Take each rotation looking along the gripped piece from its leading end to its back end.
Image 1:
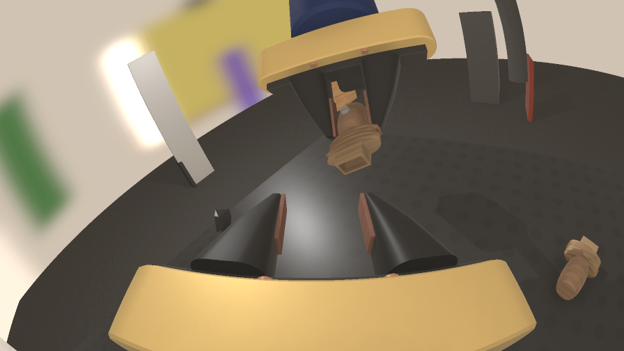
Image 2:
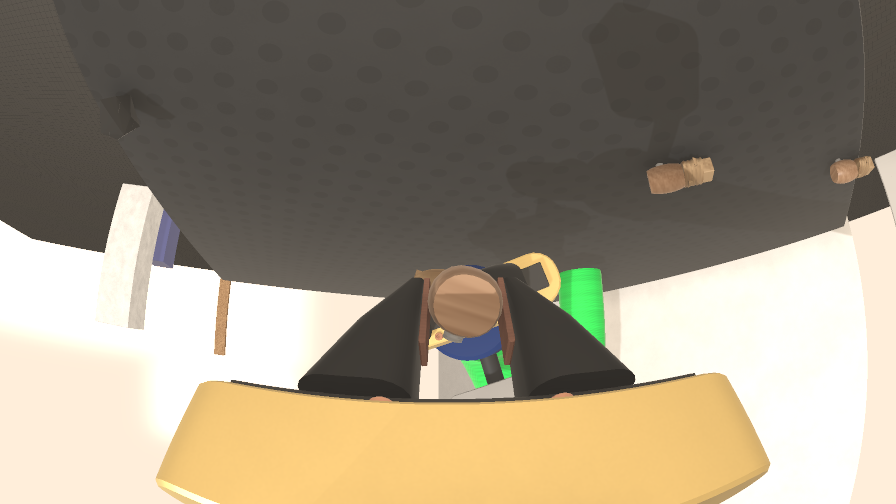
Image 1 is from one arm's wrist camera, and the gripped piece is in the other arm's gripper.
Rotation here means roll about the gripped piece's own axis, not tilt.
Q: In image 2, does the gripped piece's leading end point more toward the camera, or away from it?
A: away
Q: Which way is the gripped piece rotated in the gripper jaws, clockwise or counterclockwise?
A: counterclockwise
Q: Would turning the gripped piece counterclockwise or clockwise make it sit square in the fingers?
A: clockwise
